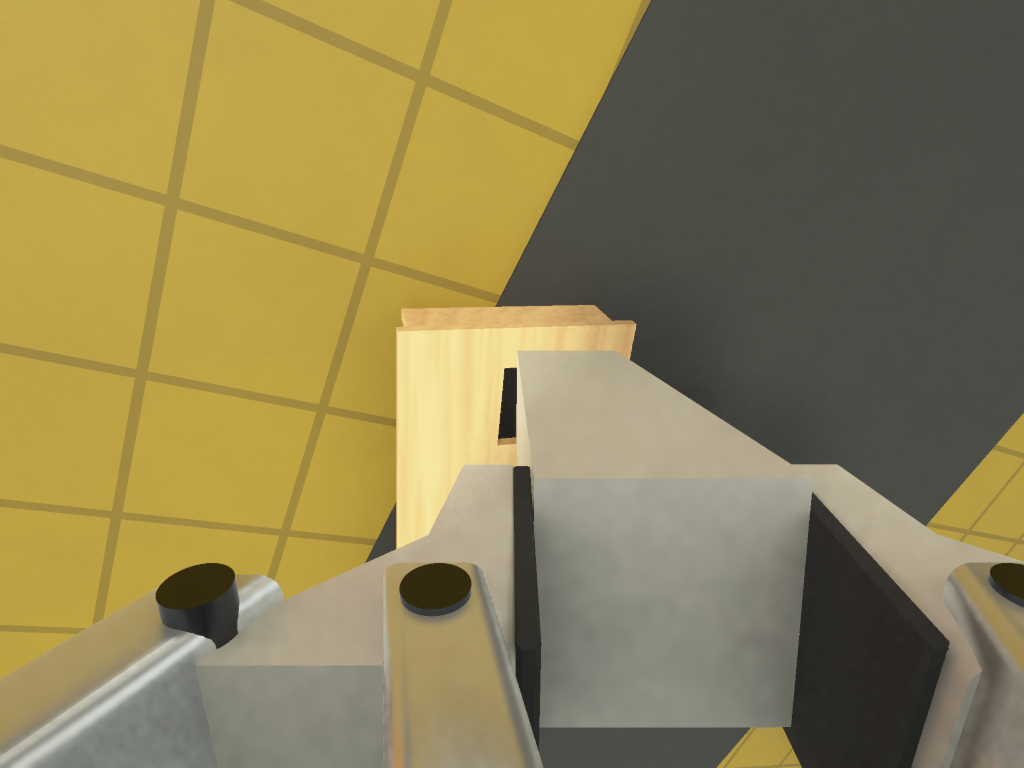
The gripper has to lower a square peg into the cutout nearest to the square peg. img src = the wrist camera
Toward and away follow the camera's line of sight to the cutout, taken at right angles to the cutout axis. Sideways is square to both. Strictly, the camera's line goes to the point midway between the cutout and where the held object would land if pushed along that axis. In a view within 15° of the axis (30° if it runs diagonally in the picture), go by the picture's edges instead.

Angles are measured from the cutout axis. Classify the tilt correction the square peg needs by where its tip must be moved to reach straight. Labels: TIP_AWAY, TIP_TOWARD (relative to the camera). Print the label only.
TIP_TOWARD

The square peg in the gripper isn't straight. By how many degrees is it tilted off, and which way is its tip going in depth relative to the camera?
25°, tip away from the camera

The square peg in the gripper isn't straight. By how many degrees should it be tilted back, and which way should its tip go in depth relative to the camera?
25°, tip toward the camera

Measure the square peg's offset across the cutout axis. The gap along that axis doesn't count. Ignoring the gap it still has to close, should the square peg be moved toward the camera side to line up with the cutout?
No

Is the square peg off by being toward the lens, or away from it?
Toward the lens, 10.5 mm.

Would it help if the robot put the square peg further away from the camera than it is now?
Yes

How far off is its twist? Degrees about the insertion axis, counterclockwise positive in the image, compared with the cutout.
+2

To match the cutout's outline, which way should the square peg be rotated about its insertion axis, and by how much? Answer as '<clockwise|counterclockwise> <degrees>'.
clockwise 2

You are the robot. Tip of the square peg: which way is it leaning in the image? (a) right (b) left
a

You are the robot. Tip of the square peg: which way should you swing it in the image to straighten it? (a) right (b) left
b
